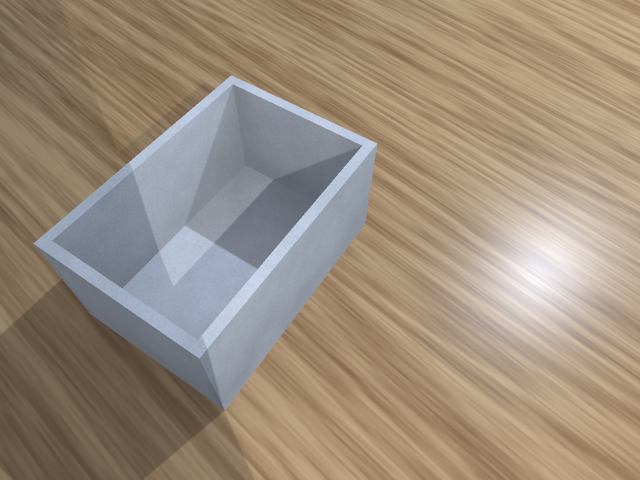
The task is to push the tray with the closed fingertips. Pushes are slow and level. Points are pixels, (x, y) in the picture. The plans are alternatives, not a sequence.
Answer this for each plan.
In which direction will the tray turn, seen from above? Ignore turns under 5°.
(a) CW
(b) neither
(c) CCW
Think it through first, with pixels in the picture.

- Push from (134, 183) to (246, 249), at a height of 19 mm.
Center of mass: (229, 239)
Looking along the push, its line passes 1 mm left of the center of mass.
That leaves almost no lever to turn it.
Answer: b

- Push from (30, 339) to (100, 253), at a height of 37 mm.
Center of mass: (229, 239)
Looking along the push, its line passes 30 mm left of the center of mass.
Pushing on the left turns it clockwise.
Answer: a

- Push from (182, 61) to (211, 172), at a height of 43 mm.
Center of mass: (229, 239)
Looking along the push, its line passes 1 mm right of the center of mass.
The fingertip meets that side 39° from head-on, so it slides along it, and the force ends up left of the center of mass.
That turns it clockwise.
Answer: a
